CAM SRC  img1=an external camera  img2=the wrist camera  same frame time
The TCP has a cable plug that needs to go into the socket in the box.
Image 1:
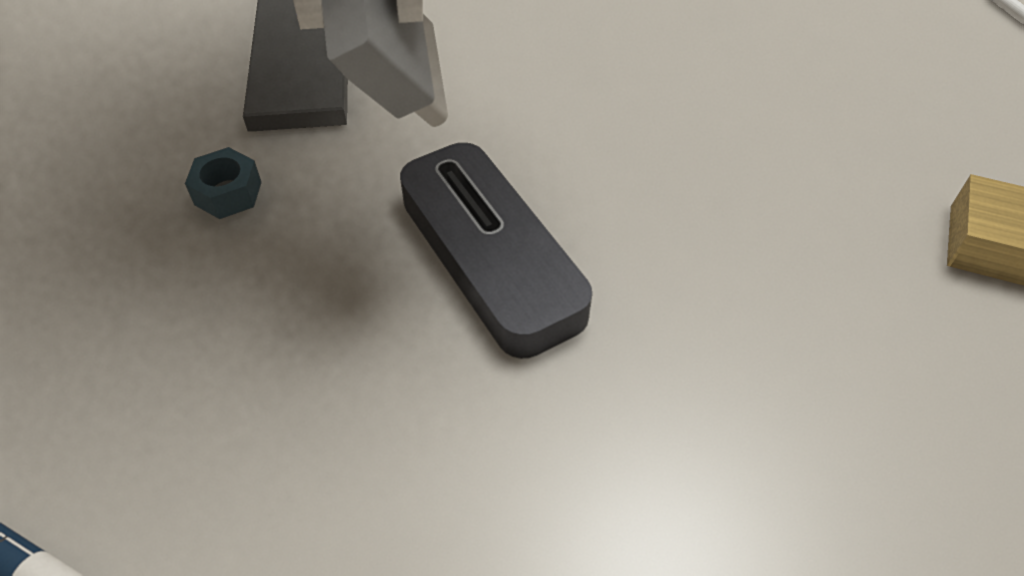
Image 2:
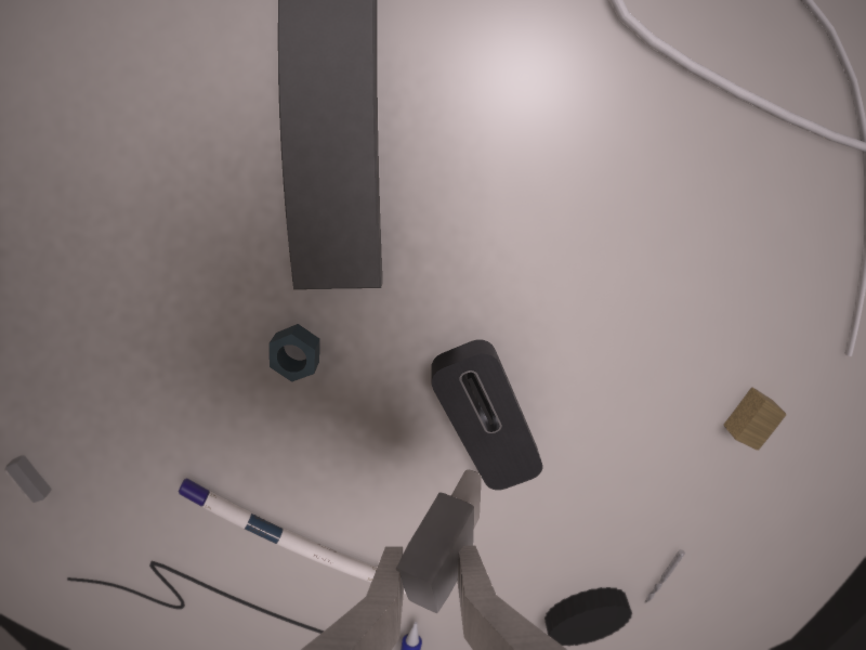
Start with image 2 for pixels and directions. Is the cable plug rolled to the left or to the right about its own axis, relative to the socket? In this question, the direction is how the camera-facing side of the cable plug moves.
right
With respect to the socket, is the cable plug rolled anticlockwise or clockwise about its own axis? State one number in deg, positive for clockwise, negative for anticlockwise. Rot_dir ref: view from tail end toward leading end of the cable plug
24.3
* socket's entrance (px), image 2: [481, 403]
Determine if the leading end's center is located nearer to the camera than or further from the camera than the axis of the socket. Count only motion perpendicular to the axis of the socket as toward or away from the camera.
further
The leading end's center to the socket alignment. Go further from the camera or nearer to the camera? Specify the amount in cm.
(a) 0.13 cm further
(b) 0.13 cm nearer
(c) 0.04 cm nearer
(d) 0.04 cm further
b
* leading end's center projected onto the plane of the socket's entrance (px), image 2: [462, 409]
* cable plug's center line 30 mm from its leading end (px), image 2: [420, 590]
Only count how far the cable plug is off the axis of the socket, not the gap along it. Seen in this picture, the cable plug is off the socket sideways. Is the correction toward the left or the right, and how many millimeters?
Toward the right, 6.7 mm
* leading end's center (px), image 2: [472, 495]
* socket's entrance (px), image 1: [468, 195]
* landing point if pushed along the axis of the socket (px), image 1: [443, 204]
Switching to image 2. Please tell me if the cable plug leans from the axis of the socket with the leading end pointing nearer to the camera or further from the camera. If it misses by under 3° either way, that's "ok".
nearer
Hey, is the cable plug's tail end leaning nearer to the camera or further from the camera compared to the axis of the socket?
further
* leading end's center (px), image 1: [431, 73]
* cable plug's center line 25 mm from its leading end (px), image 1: [360, 6]
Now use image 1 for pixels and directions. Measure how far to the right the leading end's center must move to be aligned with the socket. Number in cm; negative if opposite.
0.64
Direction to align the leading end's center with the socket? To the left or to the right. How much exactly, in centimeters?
right, 0.64 cm
